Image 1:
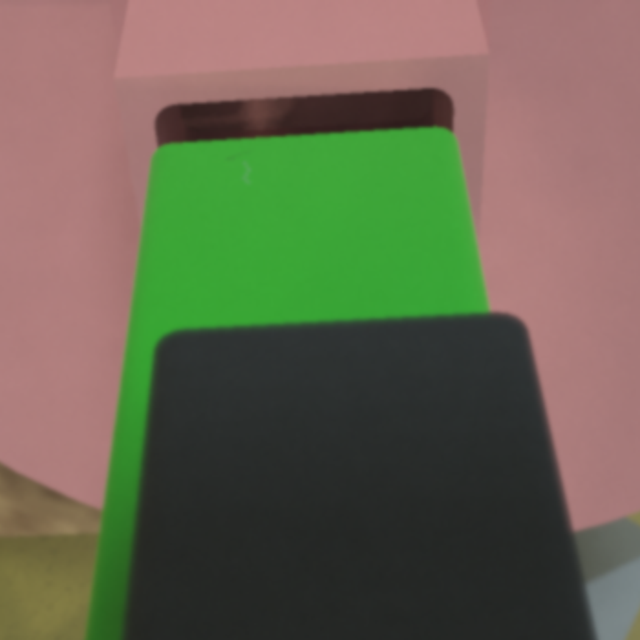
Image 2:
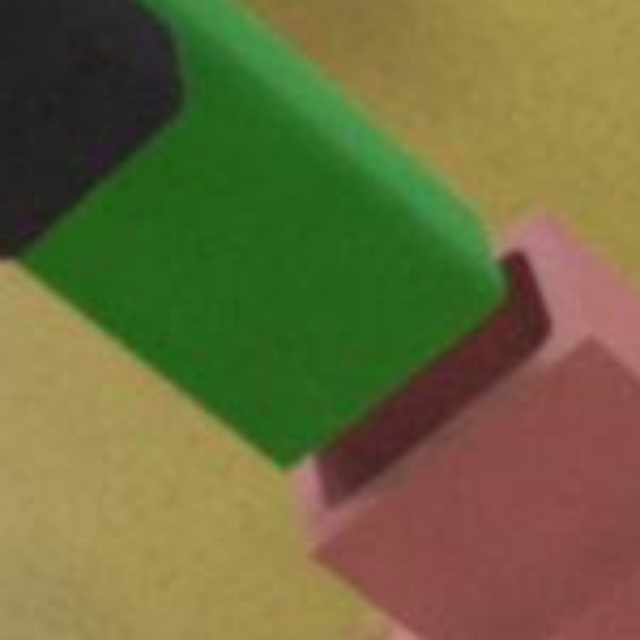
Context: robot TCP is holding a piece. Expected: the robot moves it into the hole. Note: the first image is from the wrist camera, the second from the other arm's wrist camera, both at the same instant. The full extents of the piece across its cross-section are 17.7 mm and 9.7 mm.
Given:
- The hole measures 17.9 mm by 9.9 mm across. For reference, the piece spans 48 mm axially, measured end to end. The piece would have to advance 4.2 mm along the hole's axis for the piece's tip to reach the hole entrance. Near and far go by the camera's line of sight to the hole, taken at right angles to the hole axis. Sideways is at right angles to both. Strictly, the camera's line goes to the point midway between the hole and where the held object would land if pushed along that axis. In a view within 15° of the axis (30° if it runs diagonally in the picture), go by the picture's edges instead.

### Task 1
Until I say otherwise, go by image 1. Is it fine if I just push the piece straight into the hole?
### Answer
Yes. It's lined up and straight, so slide it straight in.
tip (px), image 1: (306, 207)
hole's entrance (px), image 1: (306, 168)
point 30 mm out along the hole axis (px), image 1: (316, 538)
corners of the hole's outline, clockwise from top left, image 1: (150, 105), (454, 86), (450, 226), (172, 242)
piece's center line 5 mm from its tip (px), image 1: (308, 258)
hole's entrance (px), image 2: (424, 378)
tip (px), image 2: (378, 341)
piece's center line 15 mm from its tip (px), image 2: (205, 198)
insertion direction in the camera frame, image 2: [0.72, 0.54, 0.44]
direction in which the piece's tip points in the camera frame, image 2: [0.72, 0.54, 0.44]
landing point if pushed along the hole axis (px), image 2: (424, 379)
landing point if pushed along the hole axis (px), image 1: (305, 169)

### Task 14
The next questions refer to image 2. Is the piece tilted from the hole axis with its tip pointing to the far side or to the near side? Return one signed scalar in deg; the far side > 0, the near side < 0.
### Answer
0
